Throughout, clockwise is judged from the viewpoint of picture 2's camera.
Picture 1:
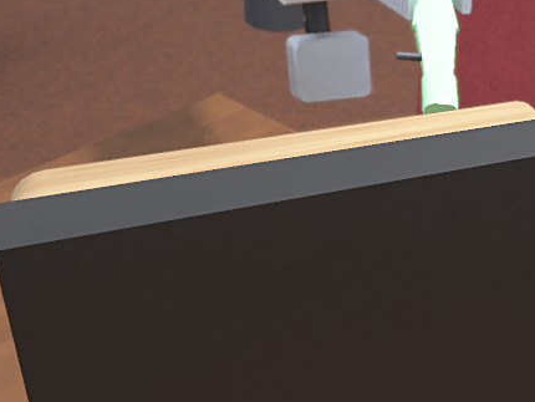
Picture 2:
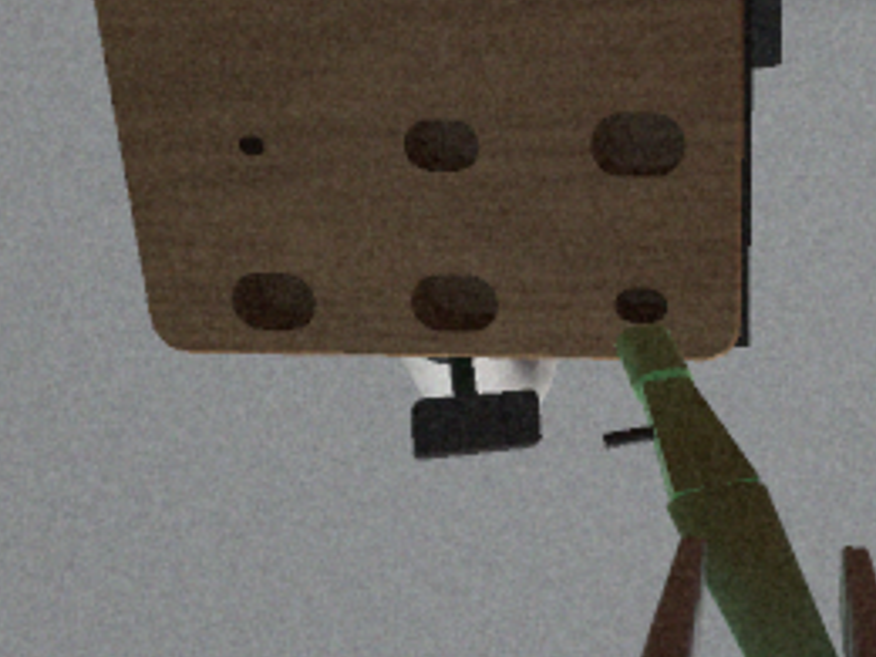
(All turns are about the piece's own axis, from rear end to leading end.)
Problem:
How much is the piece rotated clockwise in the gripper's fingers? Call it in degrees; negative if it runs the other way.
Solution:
3
